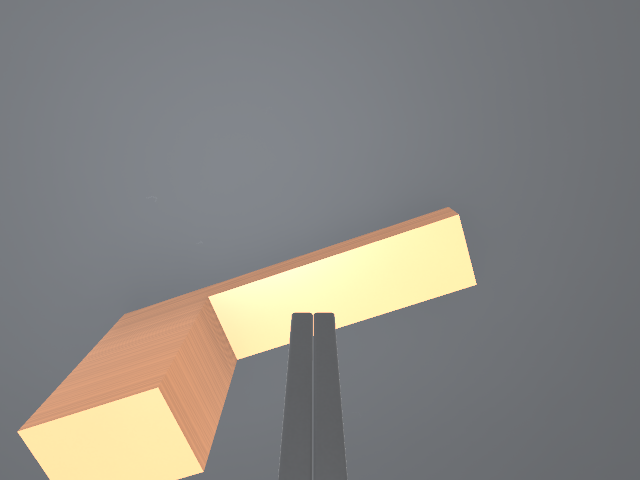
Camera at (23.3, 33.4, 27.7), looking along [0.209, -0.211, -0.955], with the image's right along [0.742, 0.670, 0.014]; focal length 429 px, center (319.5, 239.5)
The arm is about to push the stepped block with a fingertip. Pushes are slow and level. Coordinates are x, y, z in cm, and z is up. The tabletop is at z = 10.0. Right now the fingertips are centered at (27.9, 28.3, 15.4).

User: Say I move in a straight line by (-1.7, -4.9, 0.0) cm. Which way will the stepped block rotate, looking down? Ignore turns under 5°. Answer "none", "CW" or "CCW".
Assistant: none
